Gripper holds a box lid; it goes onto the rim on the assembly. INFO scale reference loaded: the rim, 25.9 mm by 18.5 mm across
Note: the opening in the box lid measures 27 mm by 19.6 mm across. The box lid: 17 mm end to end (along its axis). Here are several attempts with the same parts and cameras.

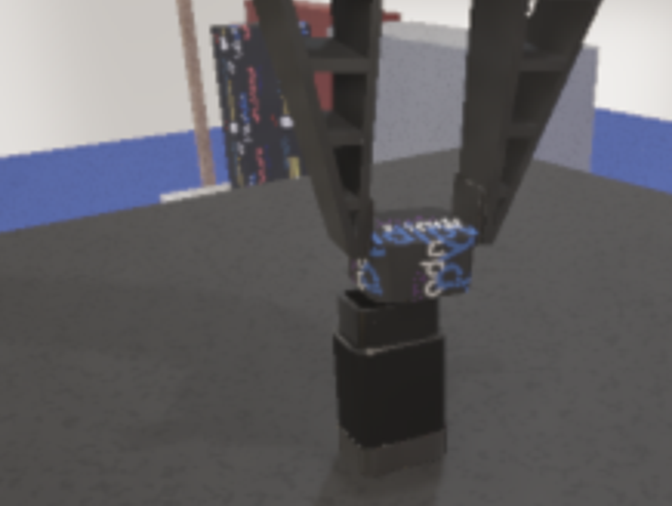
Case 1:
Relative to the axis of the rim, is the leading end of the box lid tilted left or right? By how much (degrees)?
Left, 5 degrees
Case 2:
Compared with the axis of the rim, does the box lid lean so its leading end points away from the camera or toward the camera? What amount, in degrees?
Away, 4 degrees
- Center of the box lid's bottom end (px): (408, 281)
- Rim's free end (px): (387, 294)
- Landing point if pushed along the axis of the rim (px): (408, 296)
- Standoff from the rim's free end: 4.6 mm

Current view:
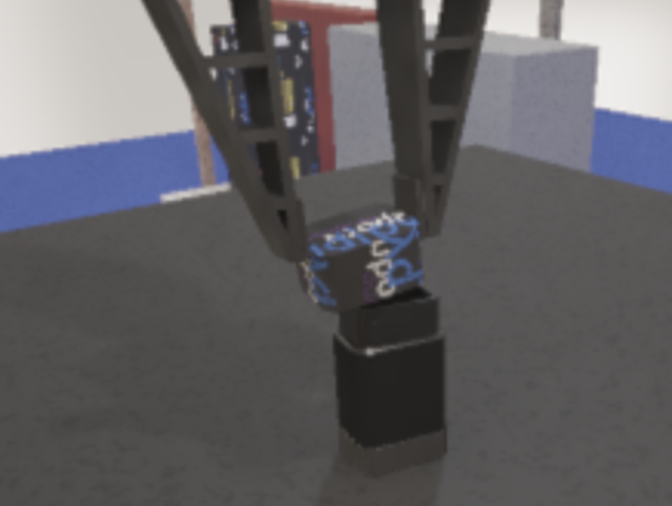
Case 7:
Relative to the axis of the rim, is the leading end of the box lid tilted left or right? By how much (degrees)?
Right, 6 degrees
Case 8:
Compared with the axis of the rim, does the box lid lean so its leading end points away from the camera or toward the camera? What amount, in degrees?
Away, 6 degrees
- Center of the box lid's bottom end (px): (362, 284)
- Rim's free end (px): (387, 294)
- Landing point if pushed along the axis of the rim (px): (363, 298)
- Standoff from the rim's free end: 4.2 mm

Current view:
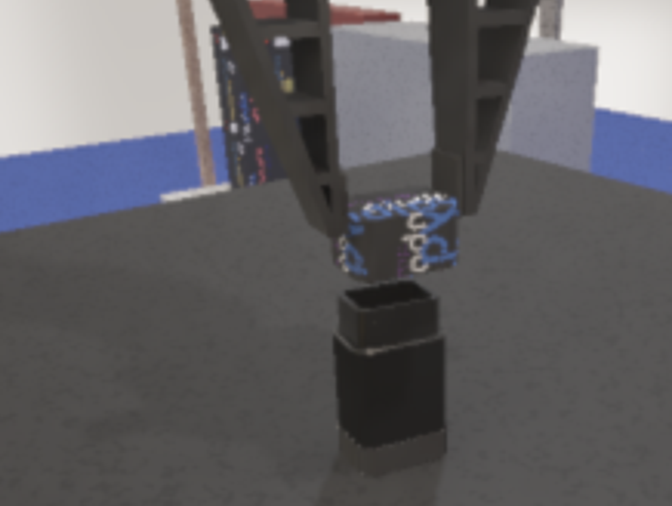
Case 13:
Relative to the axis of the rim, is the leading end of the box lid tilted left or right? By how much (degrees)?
Right, 2 degrees
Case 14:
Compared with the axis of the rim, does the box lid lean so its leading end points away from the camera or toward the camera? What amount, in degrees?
Away, 1 degree
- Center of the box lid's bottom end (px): (395, 262)
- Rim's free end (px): (387, 294)
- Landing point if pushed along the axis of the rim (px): (396, 300)
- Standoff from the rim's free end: 11.1 mm
